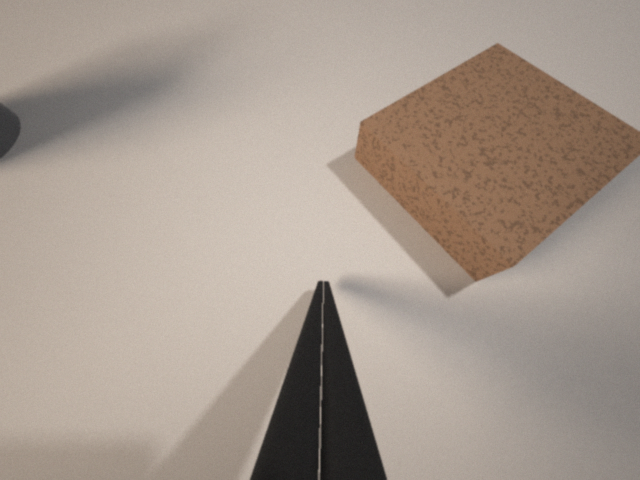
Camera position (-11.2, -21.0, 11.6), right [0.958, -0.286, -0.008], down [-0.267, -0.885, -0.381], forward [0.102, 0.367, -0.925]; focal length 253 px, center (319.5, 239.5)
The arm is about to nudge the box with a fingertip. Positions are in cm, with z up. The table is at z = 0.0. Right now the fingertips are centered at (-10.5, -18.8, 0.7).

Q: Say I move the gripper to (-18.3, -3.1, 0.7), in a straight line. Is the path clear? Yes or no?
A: Yes
